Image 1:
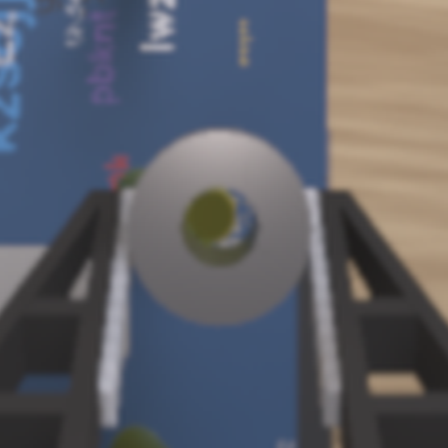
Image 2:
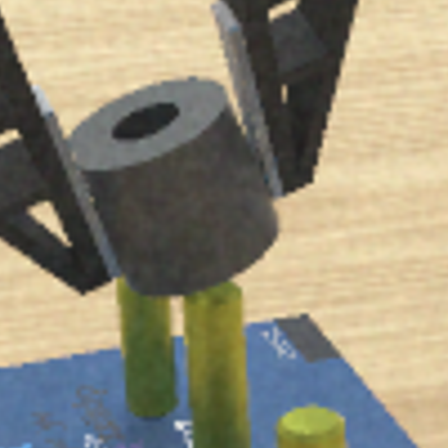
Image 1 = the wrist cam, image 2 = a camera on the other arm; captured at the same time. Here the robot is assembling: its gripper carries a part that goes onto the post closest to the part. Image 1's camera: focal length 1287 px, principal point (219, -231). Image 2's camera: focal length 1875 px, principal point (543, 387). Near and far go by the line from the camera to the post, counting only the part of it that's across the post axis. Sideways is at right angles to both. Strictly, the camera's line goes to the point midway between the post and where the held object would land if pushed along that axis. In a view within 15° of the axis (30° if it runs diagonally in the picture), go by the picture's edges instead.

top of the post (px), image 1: (211, 215)
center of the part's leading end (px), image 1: (219, 211)
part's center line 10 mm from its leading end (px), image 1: (219, 218)
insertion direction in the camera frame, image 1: [-0.32, 0.22, 0.92]
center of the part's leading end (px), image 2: (203, 250)
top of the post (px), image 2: (211, 287)
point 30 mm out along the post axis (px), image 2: (197, 67)
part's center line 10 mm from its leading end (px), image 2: (174, 185)
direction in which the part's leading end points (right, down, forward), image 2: [0.27, 0.78, 0.57]
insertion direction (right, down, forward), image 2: [-0.03, 0.88, 0.47]
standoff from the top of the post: 5 mm
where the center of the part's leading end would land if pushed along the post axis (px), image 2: (205, 285)
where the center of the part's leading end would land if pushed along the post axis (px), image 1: (207, 207)
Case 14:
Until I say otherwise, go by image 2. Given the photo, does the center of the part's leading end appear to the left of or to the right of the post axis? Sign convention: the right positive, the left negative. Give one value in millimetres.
-1
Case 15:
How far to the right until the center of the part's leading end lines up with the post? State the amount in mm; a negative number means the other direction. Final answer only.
1
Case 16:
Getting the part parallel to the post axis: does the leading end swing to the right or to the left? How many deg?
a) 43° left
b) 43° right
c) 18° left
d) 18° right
c
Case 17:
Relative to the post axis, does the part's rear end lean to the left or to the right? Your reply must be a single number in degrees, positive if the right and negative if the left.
-18
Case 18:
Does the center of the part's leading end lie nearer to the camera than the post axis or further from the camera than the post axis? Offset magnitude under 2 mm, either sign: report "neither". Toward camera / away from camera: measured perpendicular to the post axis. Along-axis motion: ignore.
neither
